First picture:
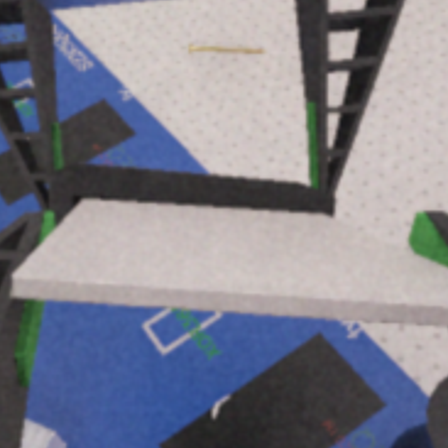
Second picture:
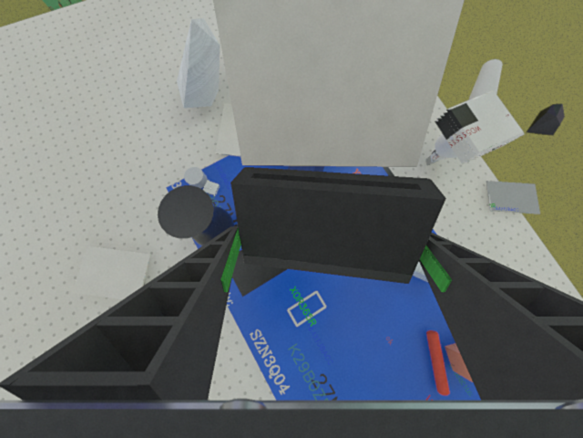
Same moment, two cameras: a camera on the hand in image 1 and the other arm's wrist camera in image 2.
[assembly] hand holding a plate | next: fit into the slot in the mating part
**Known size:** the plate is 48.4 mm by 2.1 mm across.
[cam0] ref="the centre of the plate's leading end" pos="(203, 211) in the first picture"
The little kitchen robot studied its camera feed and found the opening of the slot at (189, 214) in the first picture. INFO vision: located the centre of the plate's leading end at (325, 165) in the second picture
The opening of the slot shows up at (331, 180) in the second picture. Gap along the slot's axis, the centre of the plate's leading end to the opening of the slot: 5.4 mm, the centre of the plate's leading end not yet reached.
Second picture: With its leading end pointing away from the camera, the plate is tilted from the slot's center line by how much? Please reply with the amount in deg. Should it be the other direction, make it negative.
+1

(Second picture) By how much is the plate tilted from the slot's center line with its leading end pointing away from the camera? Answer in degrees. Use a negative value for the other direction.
+1

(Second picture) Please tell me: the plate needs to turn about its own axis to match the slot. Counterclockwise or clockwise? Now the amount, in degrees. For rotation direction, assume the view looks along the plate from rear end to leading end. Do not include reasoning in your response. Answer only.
Clockwise, 1°

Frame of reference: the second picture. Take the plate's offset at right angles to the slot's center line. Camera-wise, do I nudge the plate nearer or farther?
farther

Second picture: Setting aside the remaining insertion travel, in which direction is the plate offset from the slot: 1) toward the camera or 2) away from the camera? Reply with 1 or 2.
1

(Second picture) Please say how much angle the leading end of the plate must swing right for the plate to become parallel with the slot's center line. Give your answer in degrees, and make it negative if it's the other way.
-2

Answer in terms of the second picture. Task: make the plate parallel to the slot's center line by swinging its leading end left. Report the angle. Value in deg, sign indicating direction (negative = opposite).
+2

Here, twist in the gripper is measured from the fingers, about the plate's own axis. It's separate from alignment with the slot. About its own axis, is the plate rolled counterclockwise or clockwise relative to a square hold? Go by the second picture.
Clockwise
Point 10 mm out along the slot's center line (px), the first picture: (191, 221)
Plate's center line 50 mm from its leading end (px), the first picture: (244, 263)
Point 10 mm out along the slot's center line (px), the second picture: (335, 147)
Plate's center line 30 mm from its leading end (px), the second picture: (330, 27)
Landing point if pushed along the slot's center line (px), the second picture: (323, 182)
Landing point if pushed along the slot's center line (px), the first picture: (201, 208)

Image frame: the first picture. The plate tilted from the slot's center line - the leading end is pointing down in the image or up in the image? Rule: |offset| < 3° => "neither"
neither

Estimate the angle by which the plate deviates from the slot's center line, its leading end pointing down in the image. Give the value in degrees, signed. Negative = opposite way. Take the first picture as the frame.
+1
